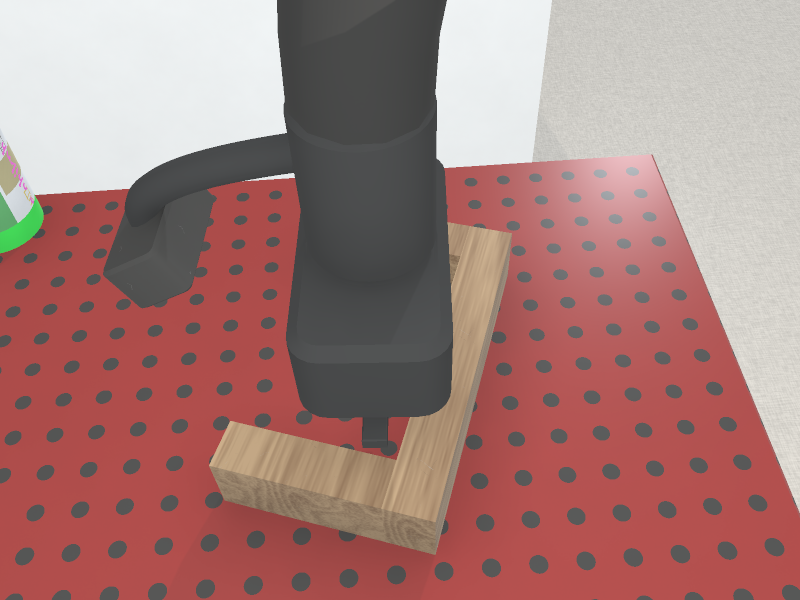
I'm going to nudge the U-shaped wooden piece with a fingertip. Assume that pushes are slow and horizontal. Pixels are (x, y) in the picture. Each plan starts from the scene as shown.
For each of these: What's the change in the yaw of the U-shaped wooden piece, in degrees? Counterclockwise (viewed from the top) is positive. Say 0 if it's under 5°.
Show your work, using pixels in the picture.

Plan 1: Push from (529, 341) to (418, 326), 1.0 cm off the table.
Center of mass: (407, 363)
Looking along the push, its line passes 2.8 cm right of the center of mass.
Pushing on the right turns it counterclockwise.
Answer: 23

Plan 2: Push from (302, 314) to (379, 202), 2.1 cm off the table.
Center of mass: (407, 363)
Looking along the push, its line passes 6.1 cm left of the center of mass.
Pushing on the left turns it clockwise.
Answer: -17
